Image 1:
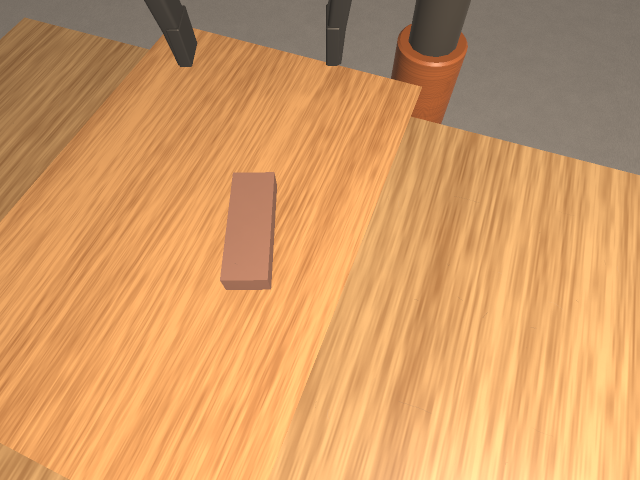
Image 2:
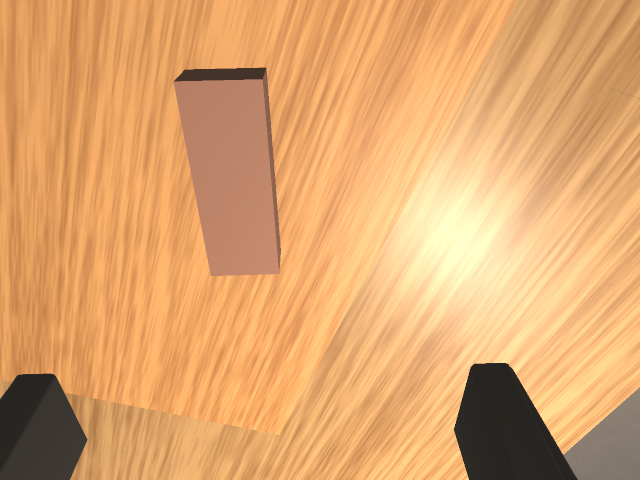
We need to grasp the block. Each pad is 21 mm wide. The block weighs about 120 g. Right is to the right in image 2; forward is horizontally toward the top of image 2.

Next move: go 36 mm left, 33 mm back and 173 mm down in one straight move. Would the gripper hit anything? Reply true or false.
false
